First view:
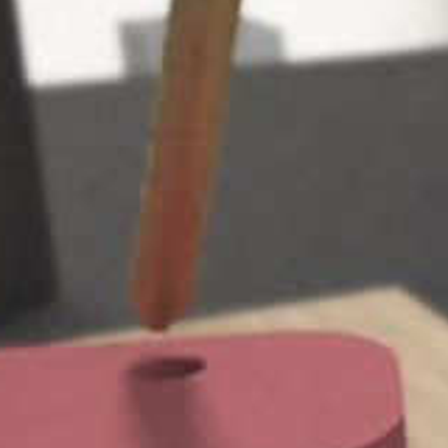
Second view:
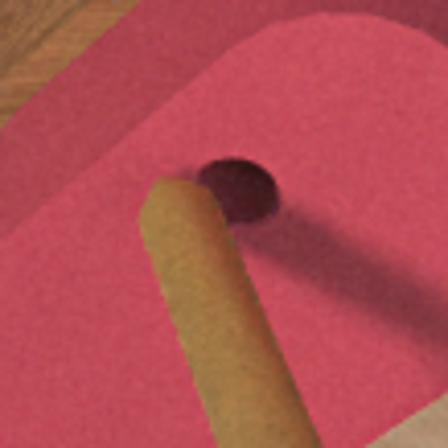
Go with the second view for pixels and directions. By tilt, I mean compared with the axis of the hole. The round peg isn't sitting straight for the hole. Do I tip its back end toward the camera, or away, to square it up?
Away
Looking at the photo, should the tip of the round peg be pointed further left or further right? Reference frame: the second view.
It should be pointed further right.
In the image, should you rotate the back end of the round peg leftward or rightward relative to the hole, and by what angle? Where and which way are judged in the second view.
Leftward, 21°
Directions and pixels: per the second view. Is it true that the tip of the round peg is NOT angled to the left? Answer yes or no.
no
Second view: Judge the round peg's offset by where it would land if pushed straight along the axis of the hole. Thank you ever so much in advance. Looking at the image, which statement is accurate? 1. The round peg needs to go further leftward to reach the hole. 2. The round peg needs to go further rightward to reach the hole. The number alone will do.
2
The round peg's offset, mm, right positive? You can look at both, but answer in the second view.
-5 mm
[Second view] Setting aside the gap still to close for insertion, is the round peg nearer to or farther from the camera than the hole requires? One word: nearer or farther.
nearer
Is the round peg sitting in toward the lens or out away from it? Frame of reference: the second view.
in
